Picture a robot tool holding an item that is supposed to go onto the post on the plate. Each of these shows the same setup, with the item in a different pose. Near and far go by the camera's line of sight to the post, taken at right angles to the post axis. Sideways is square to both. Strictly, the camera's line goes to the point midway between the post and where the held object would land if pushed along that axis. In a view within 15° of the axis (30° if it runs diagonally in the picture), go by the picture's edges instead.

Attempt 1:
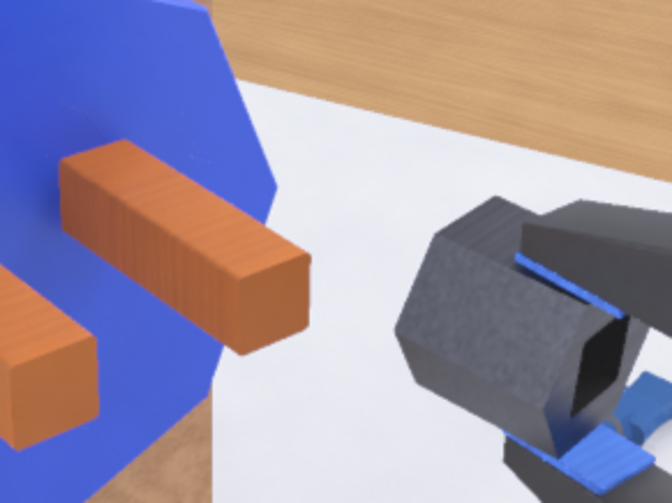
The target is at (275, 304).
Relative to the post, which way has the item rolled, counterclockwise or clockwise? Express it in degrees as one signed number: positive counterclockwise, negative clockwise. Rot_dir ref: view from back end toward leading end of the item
0
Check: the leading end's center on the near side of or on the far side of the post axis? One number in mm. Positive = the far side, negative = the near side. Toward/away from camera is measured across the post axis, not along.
20
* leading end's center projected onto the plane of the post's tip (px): (410, 262)

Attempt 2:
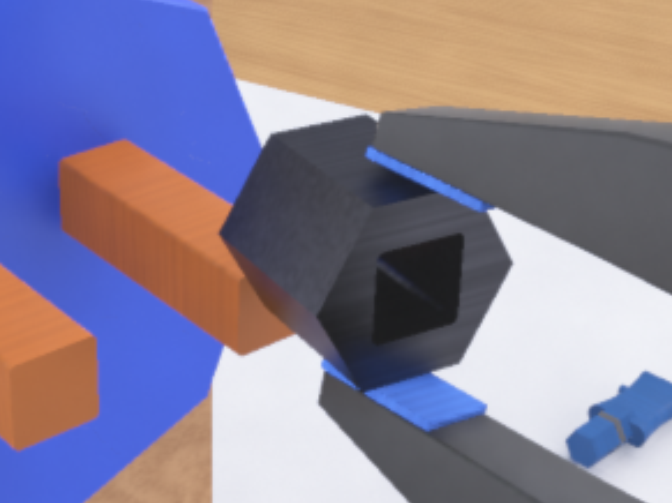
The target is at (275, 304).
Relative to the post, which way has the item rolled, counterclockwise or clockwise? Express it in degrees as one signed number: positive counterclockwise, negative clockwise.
-2
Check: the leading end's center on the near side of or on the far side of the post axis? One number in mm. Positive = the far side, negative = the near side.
-7
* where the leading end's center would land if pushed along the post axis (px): (298, 200)

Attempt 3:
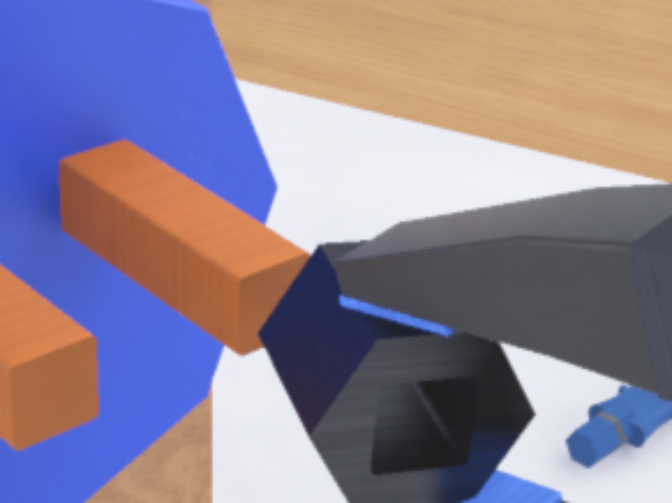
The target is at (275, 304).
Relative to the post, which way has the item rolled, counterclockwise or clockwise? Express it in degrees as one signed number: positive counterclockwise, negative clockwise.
-4
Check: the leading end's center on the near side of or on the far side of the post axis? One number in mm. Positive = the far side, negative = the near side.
2
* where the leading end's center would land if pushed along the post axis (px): (299, 282)
